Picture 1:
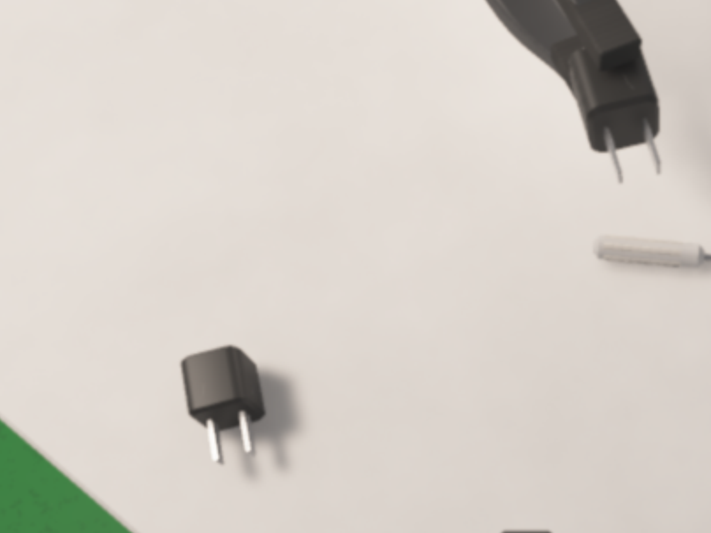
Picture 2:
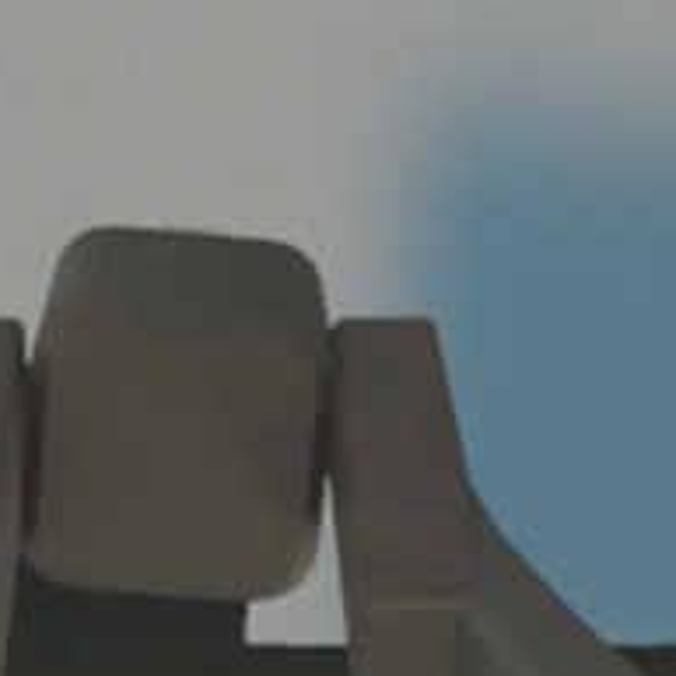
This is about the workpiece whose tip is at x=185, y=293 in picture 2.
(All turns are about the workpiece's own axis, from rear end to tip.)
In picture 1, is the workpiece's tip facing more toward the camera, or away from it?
toward
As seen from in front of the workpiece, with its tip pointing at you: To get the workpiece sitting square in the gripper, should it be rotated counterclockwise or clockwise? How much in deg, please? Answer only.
5 degrees clockwise
